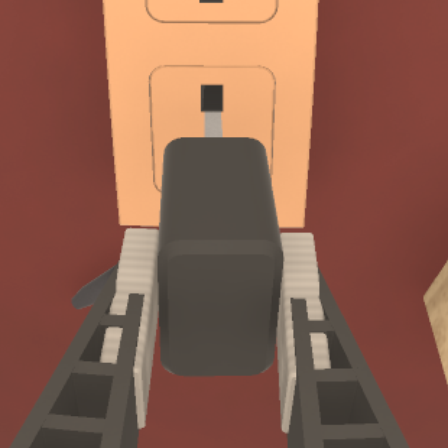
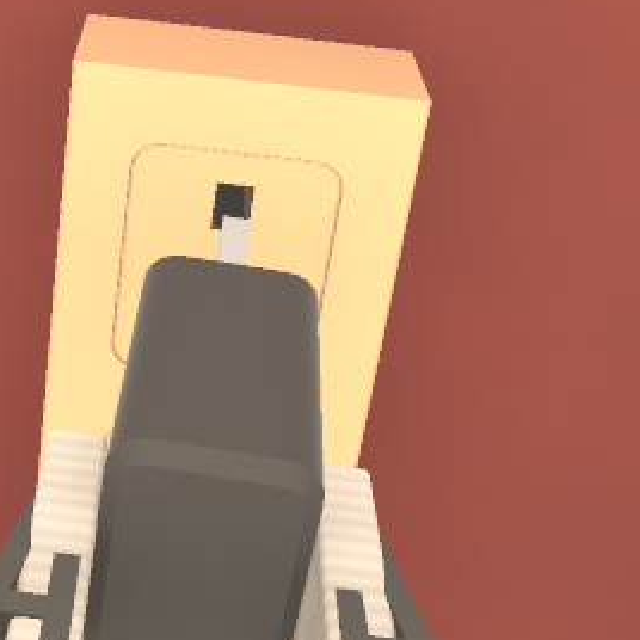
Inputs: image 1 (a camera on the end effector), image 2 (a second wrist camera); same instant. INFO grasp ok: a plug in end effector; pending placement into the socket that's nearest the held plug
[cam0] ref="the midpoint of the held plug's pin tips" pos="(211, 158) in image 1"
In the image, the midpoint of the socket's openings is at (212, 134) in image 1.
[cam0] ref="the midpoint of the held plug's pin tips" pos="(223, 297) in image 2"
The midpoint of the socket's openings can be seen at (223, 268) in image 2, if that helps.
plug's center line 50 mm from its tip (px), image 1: (217, 288)
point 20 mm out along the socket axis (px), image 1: (210, 175)
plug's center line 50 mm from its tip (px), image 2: (200, 534)
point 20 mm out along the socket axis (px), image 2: (223, 340)
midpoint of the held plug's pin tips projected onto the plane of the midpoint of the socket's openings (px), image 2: (223, 262)
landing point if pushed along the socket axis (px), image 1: (212, 138)
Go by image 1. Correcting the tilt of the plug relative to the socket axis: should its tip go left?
no
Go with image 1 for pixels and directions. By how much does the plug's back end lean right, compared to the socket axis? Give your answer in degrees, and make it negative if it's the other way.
3
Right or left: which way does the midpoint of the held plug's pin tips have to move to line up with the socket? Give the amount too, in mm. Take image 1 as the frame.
left, 0.2 mm
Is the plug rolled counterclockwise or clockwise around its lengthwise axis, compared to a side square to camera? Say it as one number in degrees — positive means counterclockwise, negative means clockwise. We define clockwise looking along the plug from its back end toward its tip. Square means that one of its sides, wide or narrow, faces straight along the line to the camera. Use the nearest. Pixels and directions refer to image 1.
-3
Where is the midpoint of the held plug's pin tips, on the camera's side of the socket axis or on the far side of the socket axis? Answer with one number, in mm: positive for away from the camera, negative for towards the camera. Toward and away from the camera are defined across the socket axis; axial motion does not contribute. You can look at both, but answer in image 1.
1.1
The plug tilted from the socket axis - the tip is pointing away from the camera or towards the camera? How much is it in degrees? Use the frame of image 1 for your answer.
away, 1°
